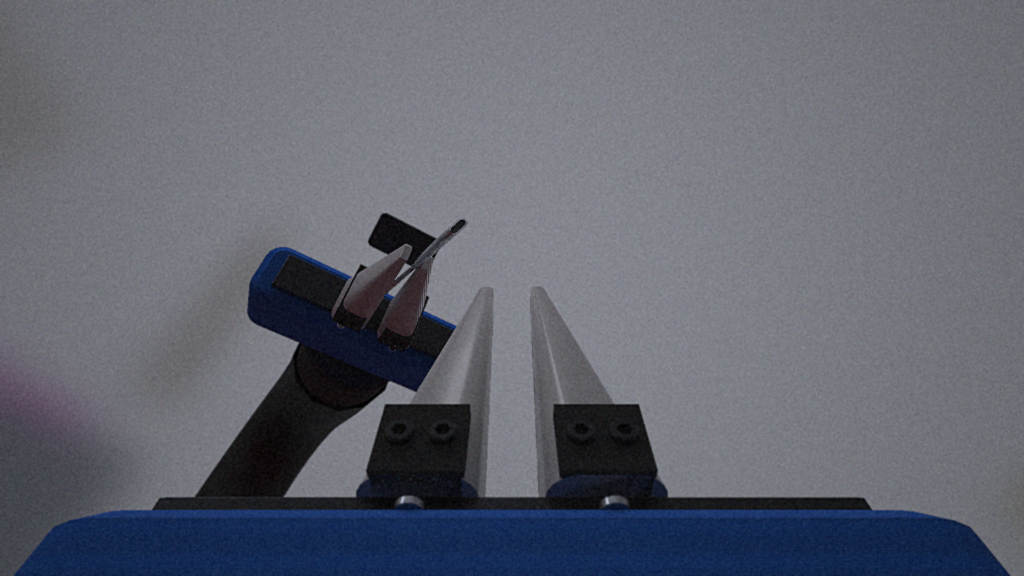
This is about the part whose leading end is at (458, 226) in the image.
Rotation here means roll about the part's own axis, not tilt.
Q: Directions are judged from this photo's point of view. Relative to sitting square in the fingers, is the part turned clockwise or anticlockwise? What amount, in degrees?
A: Clockwise, 23°
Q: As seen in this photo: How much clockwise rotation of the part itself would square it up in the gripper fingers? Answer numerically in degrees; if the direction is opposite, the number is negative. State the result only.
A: -23
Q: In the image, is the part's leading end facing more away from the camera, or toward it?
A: Toward
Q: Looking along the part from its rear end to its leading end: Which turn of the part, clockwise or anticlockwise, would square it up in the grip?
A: Clockwise
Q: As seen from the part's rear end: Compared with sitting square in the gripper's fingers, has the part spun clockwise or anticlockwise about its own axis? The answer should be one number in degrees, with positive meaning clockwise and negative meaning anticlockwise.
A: -23
